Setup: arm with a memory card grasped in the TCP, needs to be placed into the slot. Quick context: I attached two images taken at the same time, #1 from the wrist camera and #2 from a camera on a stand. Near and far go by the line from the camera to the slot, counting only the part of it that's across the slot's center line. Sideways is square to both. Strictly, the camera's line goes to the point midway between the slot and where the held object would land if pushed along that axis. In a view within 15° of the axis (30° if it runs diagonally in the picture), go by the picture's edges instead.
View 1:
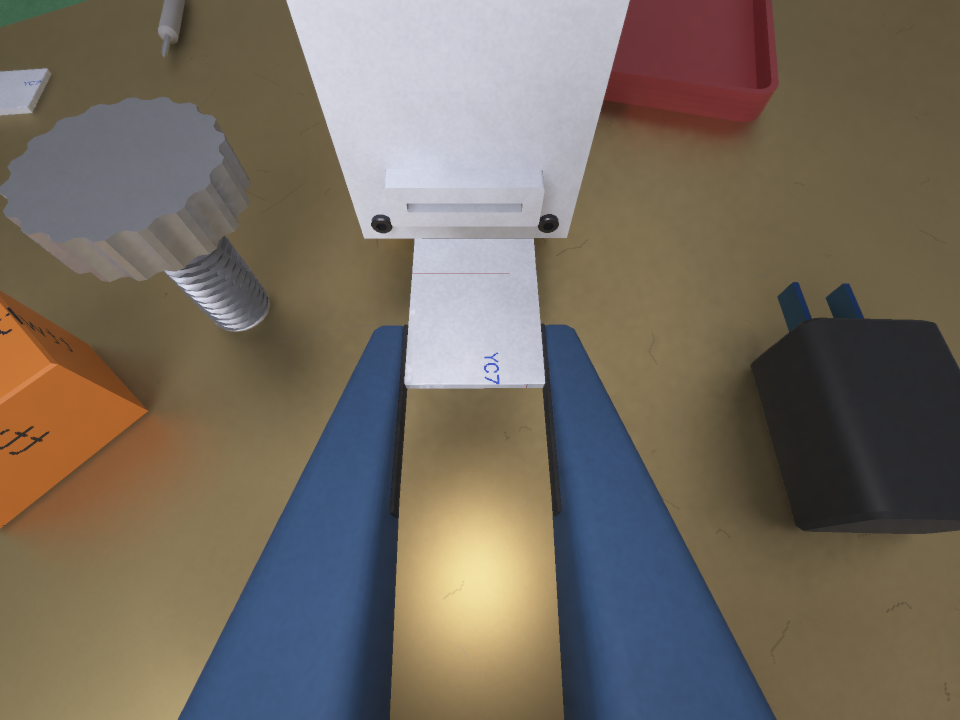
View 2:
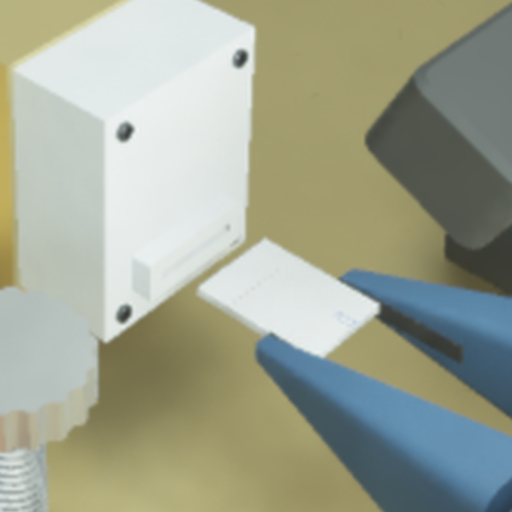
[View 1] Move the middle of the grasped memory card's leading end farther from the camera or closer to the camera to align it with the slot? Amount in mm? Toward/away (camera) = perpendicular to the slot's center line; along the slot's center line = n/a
closer, 0.4 mm
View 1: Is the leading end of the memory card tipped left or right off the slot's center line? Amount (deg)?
0°
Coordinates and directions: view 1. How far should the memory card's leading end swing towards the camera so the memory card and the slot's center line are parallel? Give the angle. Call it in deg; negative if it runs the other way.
-1
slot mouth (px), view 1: [464, 208]
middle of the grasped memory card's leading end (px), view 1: [474, 241]
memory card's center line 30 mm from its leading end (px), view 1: [474, 375]
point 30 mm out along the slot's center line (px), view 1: [463, 330]
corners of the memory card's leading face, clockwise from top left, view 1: [414, 237], [533, 237], [532, 244], [416, 244]
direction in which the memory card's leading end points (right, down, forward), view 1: [-0.01, -0.90, 0.44]
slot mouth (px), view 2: [196, 251]
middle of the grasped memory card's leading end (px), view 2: [231, 266]
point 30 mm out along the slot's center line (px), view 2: [301, 313]
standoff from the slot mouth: 8.7 mm
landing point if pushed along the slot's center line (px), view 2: [201, 248]
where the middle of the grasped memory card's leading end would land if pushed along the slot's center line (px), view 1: [474, 209]
